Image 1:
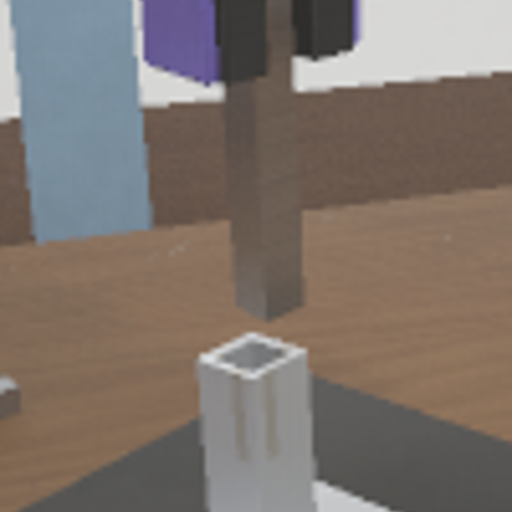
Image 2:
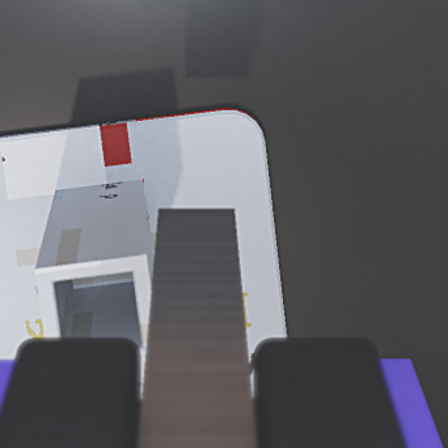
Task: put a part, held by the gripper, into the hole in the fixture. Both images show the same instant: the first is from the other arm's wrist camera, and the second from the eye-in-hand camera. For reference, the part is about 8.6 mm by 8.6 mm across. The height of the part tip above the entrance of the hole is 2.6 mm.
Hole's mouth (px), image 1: (252, 354)
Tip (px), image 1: (270, 305)
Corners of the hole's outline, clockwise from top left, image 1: (212, 357), (252, 338), (291, 351), (252, 371)
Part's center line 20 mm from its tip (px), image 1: (264, 201)
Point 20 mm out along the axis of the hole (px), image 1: (244, 240)
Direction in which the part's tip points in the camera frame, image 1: [0.02, 0.94, 0.33]
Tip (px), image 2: (196, 244)
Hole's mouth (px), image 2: (97, 315)
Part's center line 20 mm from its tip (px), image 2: (196, 317)
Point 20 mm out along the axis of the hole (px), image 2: (92, 382)
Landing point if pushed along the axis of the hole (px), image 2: (195, 238)
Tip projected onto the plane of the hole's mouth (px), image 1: (270, 319)
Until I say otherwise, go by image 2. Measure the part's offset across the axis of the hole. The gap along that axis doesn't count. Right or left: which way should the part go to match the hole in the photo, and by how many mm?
Left, 12 mm
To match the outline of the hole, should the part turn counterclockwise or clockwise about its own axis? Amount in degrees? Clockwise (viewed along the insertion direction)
6.7° counterclockwise
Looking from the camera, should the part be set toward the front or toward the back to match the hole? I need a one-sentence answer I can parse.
It should be set toward the back.
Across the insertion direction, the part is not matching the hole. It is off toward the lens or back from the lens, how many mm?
Toward the lens, 9 mm.
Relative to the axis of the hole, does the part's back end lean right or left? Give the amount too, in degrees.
2.9° left
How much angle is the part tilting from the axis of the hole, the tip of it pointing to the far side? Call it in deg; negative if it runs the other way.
-4.5
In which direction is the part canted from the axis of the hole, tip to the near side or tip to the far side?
Near side
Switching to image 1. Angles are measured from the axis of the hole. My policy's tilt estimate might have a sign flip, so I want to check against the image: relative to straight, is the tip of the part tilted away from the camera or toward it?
The tip is tilted away from the camera.
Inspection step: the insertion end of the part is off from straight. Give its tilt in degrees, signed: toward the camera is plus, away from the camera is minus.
-5.3°
